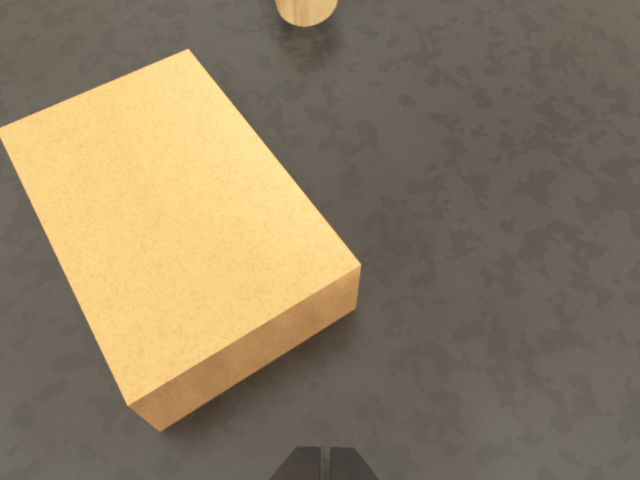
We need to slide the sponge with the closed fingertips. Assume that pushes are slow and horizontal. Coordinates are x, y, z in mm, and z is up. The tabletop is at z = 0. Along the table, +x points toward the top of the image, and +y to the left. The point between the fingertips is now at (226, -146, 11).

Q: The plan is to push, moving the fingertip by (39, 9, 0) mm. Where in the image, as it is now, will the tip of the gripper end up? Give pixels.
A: (290, 293)

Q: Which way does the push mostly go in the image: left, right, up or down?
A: up

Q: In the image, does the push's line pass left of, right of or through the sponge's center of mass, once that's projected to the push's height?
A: Right of it

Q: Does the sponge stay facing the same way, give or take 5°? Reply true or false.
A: false
